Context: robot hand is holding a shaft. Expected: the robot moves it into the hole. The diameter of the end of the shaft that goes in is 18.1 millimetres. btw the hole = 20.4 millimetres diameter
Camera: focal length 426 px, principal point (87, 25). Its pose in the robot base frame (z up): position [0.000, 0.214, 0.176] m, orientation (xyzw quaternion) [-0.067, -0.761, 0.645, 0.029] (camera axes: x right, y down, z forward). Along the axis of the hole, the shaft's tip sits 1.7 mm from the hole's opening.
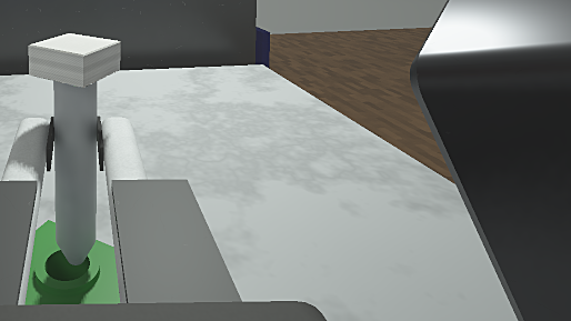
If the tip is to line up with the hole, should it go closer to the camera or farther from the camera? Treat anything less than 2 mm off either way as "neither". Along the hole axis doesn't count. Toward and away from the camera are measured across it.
neither
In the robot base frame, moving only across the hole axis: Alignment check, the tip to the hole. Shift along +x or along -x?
+x
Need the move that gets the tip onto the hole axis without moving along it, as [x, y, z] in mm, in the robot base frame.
[4.0, 0.2, 0.0]
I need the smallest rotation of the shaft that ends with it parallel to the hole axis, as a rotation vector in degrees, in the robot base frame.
[2, 2, 0]
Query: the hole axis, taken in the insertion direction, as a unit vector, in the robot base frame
[0.00, 0.00, -1.00]
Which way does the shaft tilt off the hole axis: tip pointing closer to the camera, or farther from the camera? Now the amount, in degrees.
2° farther
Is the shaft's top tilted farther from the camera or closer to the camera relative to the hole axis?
closer
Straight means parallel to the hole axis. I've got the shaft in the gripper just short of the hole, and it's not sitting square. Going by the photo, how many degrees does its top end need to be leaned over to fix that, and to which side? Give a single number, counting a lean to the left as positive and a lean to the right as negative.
2°
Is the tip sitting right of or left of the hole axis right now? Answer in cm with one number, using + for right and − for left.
0.4
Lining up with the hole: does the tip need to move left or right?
left
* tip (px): (76, 259)
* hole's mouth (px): (67, 263)
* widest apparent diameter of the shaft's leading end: 17 px
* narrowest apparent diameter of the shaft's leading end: 12 px
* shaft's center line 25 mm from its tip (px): (75, 209)
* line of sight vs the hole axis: 51°
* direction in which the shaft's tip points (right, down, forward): [0.00, 0.98, 0.20]
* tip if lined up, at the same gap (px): (67, 260)
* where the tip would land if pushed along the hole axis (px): (76, 262)
